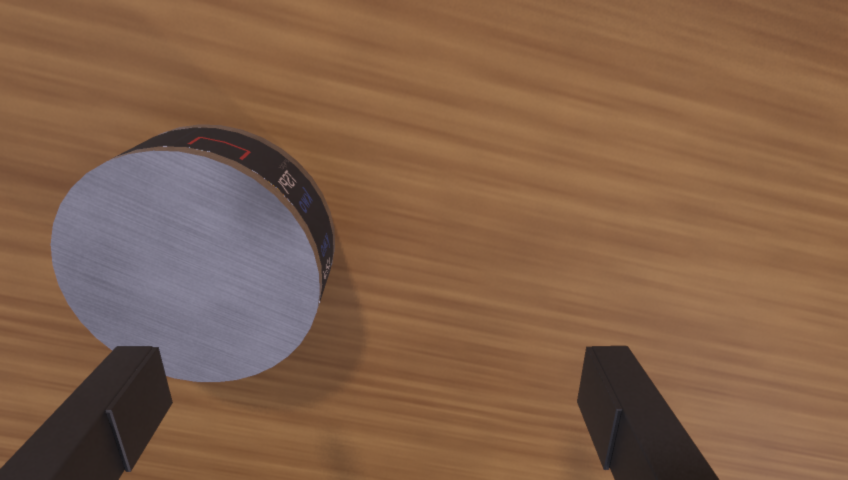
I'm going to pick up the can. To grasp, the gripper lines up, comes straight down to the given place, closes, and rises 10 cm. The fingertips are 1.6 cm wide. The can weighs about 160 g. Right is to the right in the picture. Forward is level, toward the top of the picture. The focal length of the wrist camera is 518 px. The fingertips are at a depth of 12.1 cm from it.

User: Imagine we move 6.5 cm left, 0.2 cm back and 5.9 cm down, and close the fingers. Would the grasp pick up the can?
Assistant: Yes.

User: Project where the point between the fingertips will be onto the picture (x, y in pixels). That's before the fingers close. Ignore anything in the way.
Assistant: [195, 265]

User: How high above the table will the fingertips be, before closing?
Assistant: 2.7 cm

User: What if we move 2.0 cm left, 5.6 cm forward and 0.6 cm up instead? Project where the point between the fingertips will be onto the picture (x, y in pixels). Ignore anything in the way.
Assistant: [245, 146]
